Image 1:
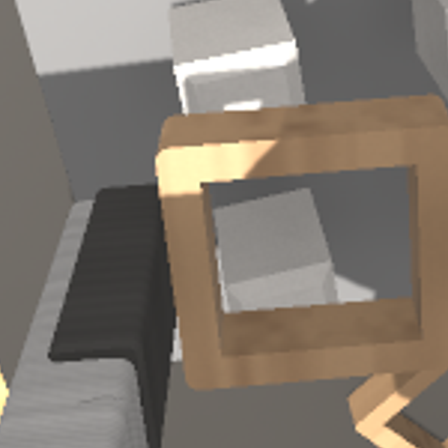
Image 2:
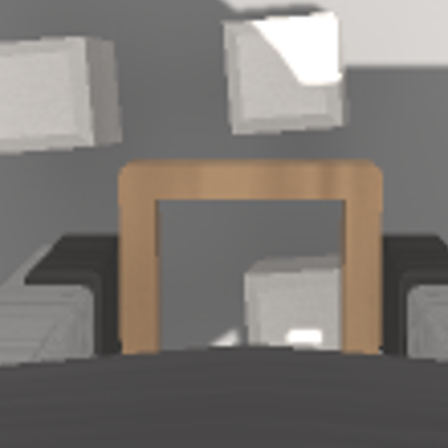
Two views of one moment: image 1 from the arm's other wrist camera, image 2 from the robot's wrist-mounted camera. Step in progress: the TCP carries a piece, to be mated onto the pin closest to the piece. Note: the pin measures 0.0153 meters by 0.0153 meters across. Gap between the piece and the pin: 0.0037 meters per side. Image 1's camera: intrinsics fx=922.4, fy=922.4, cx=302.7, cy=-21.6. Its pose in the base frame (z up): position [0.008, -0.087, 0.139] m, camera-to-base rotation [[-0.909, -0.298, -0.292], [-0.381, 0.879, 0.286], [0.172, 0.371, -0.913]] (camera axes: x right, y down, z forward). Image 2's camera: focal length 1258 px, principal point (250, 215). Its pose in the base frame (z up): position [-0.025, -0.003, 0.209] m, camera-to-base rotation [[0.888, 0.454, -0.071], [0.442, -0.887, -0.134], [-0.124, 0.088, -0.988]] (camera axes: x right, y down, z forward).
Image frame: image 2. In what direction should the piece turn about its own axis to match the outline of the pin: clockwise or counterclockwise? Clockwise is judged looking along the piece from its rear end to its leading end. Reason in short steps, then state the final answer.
Across its leading end, its midline runs from (126, 281) to (374, 281)
Matched to the pin, that would run from (127, 291) to (374, 271)
So it's rolled about 5° clockwise
Final answer: counterclockwise
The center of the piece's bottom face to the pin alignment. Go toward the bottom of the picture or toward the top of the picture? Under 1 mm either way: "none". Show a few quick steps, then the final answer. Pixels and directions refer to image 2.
Leading end at (250, 281), pin at (301, 329)
Gap along the axis ≈ 12.8 mm
Pushed straight on, it lands at (262, 268)
Its miss has a component of 60.1 px toward the top of the picture
Scale that way ≈ 7.24 px/mm
Offset = 60.1 / 7.24 = 8.3 mm
Final answer: down
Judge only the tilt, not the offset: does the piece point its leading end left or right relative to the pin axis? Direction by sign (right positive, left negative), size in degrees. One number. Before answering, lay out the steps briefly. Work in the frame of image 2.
Leading end at (250, 281)
10 mm back along its center line: (250, 298)
If it were straight, that would be at (240, 293)
The difference has a component of 10.3 px right
At about 8.34 px/mm, that's 10.3 / 8.34 = 1.2 mm
Its rear end leans asin(1.2 / 10) = 7° that way, so its leading end points left
Final answer: -7
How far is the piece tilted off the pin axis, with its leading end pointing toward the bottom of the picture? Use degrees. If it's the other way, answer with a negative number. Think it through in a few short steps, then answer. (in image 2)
Leading end at (250, 281)
10 mm back along its center line: (250, 298)
If it were straight, that would be at (240, 293)
The difference has a component of 4.7 px toward the bottom of the picture
At about 8.33 px/mm, that's 4.7 / 8.33 = 0.6 mm
Its rear end leans asin(0.6 / 10) = 3° that way, so its leading end points toward the top of the picture
Final answer: -3
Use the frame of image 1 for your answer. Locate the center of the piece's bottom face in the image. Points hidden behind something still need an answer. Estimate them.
(311, 224)
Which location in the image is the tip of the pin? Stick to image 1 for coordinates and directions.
(247, 114)
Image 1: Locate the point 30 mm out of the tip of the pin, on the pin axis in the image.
(283, 273)
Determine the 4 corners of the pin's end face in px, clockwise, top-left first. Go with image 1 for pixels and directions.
(193, 84), (284, 65), (297, 142), (210, 161)
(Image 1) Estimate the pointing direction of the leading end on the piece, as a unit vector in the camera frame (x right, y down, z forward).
[-0.05, -0.33, 0.94]
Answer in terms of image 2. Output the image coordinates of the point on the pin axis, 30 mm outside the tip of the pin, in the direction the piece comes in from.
(278, 376)
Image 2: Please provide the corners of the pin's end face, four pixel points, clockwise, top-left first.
(257, 291), (339, 285), (345, 367), (263, 372)
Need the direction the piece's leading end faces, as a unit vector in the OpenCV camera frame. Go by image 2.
[0.00, -0.14, 0.99]
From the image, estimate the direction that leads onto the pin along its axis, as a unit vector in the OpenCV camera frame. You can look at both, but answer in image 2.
[0.12, -0.09, 0.99]
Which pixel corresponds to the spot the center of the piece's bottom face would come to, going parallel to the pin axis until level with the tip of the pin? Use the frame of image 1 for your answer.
(294, 163)
